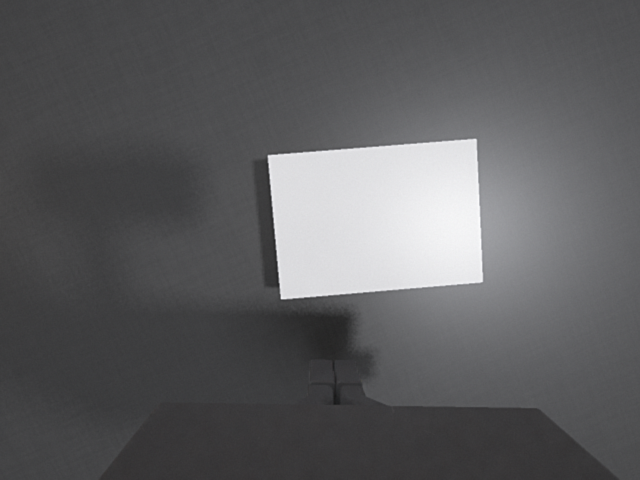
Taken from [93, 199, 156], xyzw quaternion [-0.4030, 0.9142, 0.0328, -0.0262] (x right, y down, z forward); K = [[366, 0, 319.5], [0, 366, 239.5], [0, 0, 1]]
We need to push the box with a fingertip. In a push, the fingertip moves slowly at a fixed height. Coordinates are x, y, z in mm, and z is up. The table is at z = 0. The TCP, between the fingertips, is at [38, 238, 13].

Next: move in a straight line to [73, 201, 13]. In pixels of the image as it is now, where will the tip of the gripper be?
[343, 250]

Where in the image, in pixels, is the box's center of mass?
[373, 219]

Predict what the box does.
It slides, and turns clockwise by about 15° (seen from above).

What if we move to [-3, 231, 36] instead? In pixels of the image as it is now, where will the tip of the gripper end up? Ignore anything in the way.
[428, 475]

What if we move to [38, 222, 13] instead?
[363, 349]

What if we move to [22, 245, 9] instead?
[345, 410]

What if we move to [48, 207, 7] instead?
[371, 303]

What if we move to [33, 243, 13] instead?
[333, 393]
